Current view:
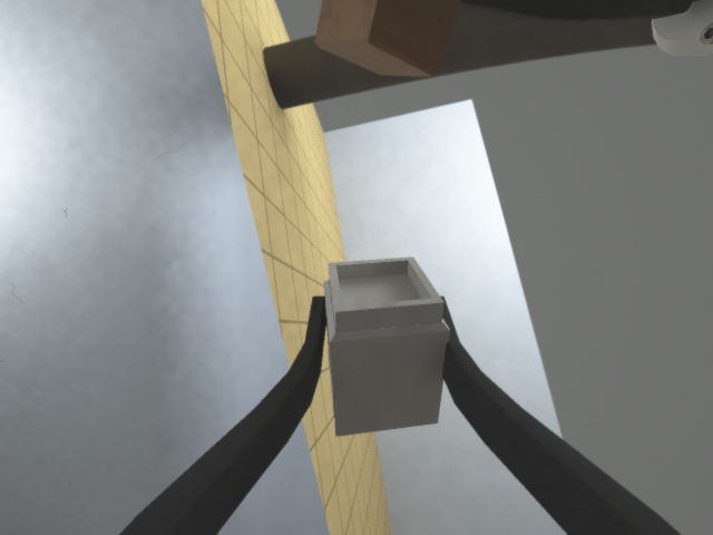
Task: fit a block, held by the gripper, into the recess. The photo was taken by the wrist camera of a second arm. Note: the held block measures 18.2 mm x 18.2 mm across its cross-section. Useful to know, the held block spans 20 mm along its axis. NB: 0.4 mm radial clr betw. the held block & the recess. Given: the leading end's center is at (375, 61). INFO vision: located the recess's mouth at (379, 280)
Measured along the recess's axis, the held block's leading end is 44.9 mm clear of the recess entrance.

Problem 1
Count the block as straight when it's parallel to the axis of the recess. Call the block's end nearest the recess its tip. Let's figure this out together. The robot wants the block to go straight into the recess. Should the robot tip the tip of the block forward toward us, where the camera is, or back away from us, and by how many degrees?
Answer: Back away from us, 7.4 degrees.

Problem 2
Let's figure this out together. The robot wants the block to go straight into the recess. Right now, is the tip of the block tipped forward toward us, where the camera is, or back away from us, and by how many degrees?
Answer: Forward toward us, 7.4 degrees.

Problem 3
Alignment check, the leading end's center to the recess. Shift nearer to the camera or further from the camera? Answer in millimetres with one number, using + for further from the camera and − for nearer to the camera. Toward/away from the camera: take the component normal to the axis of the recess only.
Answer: -9

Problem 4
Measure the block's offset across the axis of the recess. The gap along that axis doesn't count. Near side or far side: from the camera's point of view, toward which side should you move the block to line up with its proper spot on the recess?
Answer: Near side

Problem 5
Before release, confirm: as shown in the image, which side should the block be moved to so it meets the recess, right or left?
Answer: Right

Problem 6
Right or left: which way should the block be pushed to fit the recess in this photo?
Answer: It should be pushed to the right.

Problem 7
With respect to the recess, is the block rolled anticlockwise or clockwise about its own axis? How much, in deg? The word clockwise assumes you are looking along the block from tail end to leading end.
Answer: 27.9° anticlockwise

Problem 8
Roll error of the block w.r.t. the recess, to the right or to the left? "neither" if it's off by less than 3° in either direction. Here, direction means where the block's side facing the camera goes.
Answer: Right

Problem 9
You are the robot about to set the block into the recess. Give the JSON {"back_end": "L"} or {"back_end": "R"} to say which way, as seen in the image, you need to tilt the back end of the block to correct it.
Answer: {"back_end": "L"}

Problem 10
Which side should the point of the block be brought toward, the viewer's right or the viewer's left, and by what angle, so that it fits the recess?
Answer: The viewer's right, 14.7°

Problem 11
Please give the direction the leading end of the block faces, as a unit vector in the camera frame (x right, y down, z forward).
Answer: [-0.25, 0.91, 0.34]

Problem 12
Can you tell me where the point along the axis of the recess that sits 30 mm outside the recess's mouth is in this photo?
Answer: (382, 146)

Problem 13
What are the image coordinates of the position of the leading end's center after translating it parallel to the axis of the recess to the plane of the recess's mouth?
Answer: (373, 263)
